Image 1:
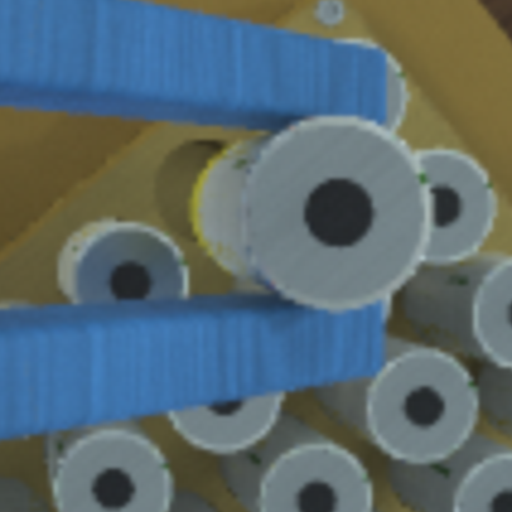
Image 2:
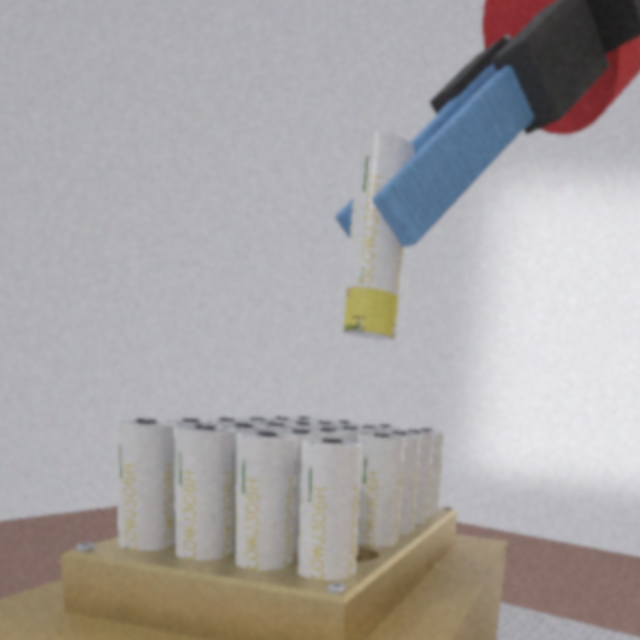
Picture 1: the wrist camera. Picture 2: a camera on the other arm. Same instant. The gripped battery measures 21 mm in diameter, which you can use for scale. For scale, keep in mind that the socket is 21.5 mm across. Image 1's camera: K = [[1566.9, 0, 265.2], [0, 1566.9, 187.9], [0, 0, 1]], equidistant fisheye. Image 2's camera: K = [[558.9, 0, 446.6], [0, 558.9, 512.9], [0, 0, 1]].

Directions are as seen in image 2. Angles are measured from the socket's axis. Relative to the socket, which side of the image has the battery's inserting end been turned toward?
Left

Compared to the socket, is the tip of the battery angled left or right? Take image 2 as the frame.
Left.

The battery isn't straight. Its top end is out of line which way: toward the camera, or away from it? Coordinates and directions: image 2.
away

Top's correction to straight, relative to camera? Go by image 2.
2° toward the camera.

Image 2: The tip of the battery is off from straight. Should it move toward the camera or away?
away

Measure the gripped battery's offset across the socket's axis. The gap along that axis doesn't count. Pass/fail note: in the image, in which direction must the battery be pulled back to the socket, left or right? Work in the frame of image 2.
Left

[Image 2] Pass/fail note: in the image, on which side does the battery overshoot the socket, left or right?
Right

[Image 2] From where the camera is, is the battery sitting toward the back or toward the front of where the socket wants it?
back
